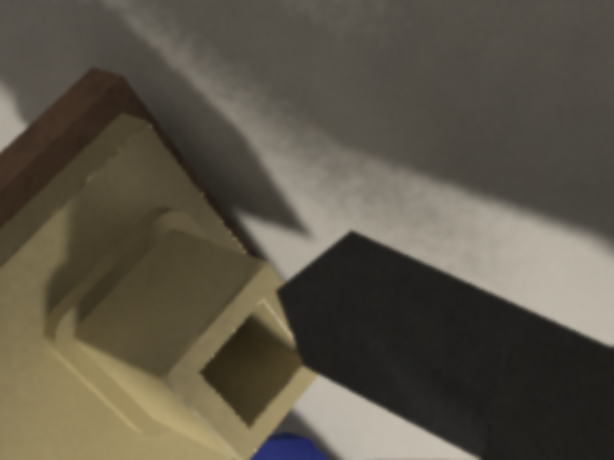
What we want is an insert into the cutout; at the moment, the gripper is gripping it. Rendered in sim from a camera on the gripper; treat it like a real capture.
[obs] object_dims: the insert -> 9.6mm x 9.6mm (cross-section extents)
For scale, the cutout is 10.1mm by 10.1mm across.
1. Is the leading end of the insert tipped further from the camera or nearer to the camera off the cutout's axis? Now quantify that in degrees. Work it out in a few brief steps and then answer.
Leading end at [322, 296]
20 mm back along its center line: [490, 378]
If it were straight, that would be at [487, 357]
The difference has a component of 12.0 px further from the camera
At about 7.04 px/mm, that's 12.0 / 7.04 = 1.7 mm
Its rear end leans asin(1.7 / 20) = 5° that way, so its leading end points nearer to the camera
Answer: 5 deg nearer
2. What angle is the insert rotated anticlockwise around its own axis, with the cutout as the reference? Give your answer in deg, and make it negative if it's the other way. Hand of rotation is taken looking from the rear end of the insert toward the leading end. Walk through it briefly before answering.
Across its leading end, its midline runs from [290, 323] to [353, 270]
Matched to the cutout, that would run from [293, 329] to [350, 264]
So it's rolled about 11° clockwise
Answer: -11
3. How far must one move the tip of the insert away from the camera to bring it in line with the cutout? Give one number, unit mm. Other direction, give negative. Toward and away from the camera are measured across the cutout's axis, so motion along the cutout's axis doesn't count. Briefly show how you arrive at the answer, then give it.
Leading end at [322, 296], cutout at [256, 365]
Gap along the axis ≈ 16.8 mm
Pushed straight in, it lands at [204, 252]
Its miss has a component of 91.5 px nearer to the camera
Scale that way ≈ 7.63 px/mm
Offset = 91.5 / 7.63 = 12.0 mm
Answer: 12.0
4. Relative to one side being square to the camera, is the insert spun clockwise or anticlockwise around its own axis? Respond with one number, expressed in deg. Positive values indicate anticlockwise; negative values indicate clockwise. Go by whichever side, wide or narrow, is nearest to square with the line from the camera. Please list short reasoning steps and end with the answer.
Across its leading end, its midline runs from [290, 323] to [353, 270]
Square to the camera, that would run from [302, 336] to [342, 256]
So it's rolled about 34° clockwise
Answer: -34
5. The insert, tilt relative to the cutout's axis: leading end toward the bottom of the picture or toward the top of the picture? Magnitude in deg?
4 deg up
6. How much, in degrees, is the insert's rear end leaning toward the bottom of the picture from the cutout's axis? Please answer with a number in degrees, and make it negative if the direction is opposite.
4
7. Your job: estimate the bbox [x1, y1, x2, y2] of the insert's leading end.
[277, 236, 363, 355]
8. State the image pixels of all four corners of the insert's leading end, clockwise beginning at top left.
[277, 289], [342, 236], [363, 303], [302, 355]
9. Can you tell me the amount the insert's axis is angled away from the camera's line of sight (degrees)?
50
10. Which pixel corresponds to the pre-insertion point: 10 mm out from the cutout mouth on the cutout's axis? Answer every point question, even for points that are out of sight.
[320, 392]
